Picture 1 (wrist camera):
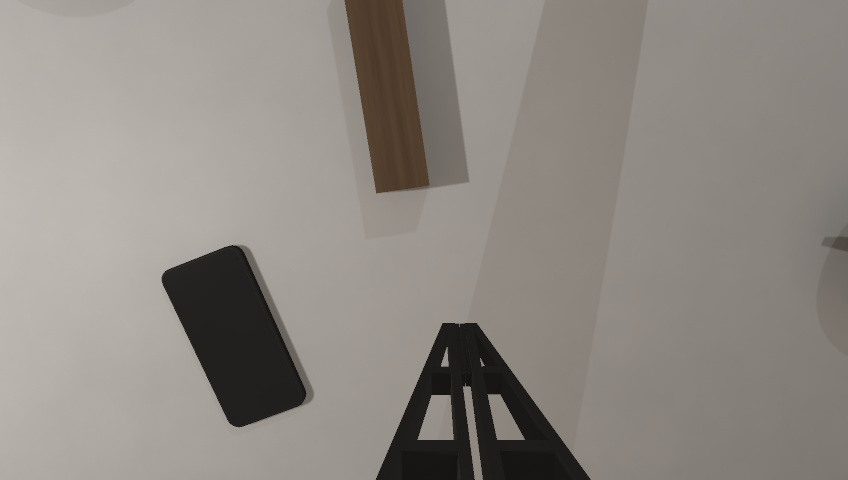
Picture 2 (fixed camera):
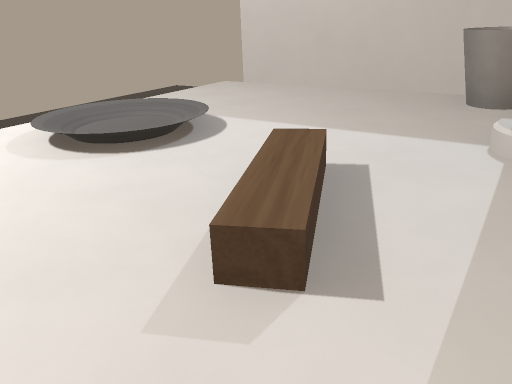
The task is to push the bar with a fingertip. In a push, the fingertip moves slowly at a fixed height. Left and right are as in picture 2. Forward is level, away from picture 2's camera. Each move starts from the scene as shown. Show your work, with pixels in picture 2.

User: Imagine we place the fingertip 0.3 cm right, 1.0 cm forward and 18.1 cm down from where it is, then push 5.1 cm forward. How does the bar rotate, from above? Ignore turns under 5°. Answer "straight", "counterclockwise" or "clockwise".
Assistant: Center of mass: (284, 186)
Path: (303, 318) to (290, 243)
Looking along the push, its line passes 0.2 cm left of the center of mass.
That leaves almost no lever to turn it.
Answer: straight

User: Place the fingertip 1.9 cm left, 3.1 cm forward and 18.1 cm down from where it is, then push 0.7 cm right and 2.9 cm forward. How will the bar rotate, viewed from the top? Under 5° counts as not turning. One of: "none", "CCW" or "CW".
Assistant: Center of mass: (284, 186)
Path: (237, 283) to (256, 245)
The line of the push goes through the center of mass.
That leaves almost no lever to turn it.
Answer: none

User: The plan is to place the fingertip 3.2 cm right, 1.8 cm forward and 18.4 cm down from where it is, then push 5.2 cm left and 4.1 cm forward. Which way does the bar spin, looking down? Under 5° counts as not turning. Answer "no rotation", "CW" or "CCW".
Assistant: Center of mass: (284, 186)
Path: (387, 307) to (239, 253)
Looking along the push, its line passes 7.1 cm left of the center of mass.
Pushing on the left turns it clockwise.
Answer: CW

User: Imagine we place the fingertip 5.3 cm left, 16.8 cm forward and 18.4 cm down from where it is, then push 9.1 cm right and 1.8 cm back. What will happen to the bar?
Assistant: Center of mass: (284, 186)
Path: (193, 172) to (338, 176)
Looking along the push, its line passes 2.5 cm left of the center of mass.
Pushing on the left turns it clockwise.
Answer: It slides, and turns clockwise by about 35° (seen from above).

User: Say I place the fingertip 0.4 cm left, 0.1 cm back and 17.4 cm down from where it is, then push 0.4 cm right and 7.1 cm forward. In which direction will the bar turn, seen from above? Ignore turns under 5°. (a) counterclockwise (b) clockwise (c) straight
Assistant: Center of mass: (284, 186)
Path: (283, 322) to (283, 219)
The line of the push goes through the center of mass.
That leaves almost no lever to turn it.
Answer: c
